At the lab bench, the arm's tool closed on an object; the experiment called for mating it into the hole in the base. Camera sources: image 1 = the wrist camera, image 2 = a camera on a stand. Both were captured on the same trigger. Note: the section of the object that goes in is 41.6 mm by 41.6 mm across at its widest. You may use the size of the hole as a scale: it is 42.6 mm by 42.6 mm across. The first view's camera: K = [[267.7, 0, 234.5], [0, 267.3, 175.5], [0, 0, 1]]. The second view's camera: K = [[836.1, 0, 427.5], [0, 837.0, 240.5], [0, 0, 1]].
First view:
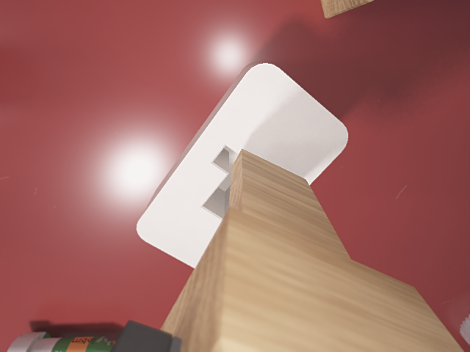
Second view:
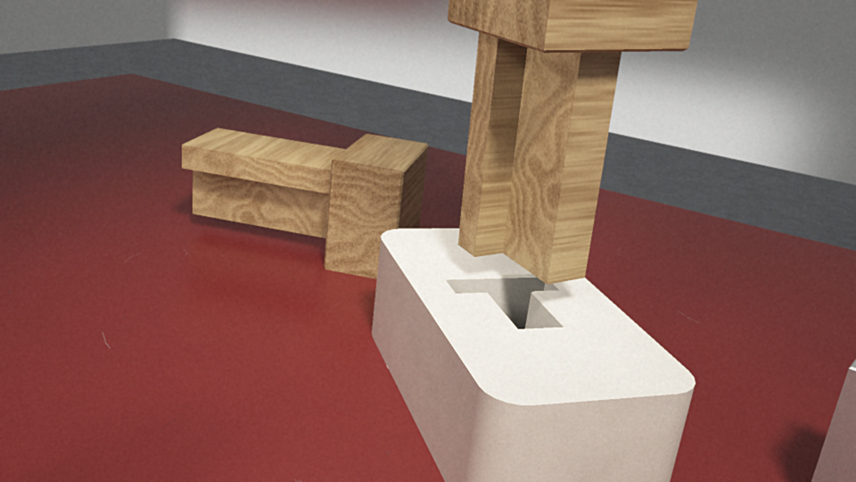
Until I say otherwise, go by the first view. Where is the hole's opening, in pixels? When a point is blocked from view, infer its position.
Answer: [232, 190]
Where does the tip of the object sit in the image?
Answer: [257, 193]
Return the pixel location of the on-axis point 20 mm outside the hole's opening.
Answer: [233, 206]
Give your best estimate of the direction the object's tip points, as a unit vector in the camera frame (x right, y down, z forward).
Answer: [0.02, -0.40, 0.92]
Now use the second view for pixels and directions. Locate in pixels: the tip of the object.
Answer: [532, 258]
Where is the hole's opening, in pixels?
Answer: [518, 299]
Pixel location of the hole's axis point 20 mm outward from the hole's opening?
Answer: [526, 249]
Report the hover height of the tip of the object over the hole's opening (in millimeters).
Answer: 11.2 mm
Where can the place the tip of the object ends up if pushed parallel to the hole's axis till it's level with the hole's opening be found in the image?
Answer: [528, 285]
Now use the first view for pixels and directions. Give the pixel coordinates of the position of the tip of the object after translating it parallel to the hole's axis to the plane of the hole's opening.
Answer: [255, 185]
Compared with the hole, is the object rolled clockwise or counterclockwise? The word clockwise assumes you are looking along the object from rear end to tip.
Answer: Counterclockwise
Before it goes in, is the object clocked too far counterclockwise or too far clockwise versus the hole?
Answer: counterclockwise
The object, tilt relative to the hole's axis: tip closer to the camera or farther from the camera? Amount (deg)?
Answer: Farther, 1.1 degrees
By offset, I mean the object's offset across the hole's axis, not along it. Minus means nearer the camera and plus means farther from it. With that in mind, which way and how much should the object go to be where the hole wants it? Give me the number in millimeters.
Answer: +2.1 mm
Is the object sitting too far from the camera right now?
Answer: No
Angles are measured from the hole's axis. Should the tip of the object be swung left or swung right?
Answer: It should be swung left.
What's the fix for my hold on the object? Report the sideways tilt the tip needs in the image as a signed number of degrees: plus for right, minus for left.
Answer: -1.8°
